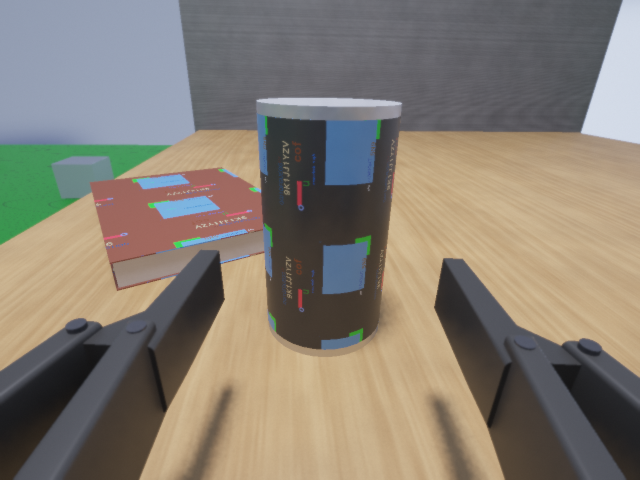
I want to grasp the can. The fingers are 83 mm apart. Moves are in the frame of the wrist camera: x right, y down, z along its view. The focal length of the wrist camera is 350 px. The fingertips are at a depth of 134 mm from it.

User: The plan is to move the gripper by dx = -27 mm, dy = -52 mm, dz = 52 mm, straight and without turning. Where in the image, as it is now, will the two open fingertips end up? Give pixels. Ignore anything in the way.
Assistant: [199, 168] and [354, 173]

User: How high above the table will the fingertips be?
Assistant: 86 mm

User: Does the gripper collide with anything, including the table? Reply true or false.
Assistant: true

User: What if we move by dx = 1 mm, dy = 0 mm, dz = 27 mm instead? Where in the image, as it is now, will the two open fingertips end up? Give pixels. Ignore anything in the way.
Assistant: [241, 270] and [421, 276]

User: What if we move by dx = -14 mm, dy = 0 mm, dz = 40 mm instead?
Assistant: [216, 268] and [383, 274]

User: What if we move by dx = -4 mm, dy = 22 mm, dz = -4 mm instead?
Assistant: [207, 335] and [429, 345]

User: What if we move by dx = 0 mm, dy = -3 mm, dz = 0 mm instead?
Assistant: [222, 267] and [438, 275]
